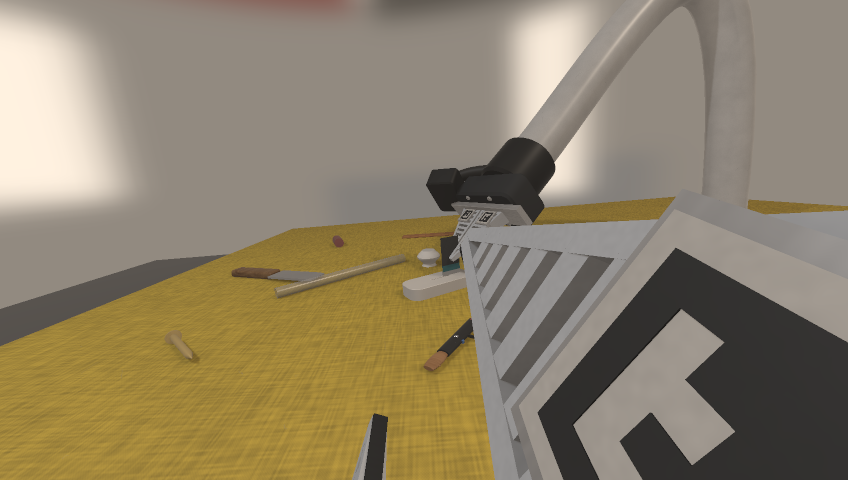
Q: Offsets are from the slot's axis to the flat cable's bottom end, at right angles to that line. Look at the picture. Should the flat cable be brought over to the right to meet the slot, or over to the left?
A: left
